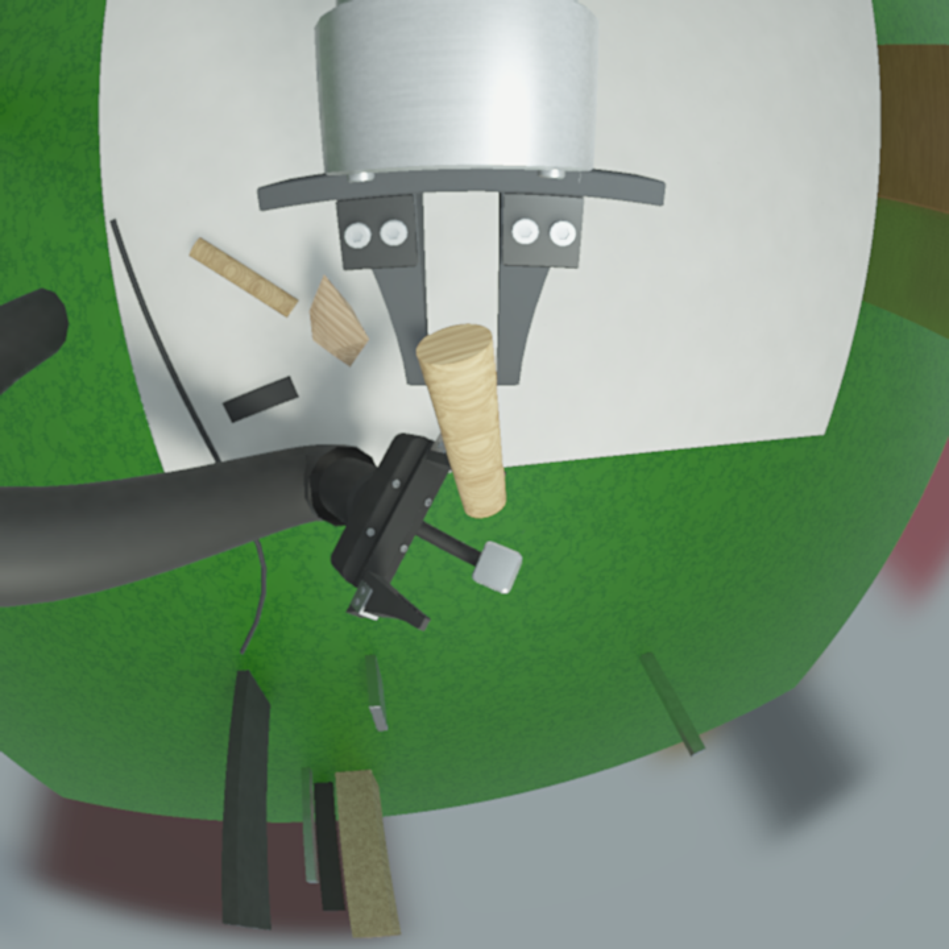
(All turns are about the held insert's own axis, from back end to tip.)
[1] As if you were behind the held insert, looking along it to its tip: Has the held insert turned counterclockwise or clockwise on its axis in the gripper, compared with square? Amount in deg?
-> 18.2 degrees counterclockwise

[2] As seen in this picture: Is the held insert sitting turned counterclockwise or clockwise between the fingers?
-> counterclockwise
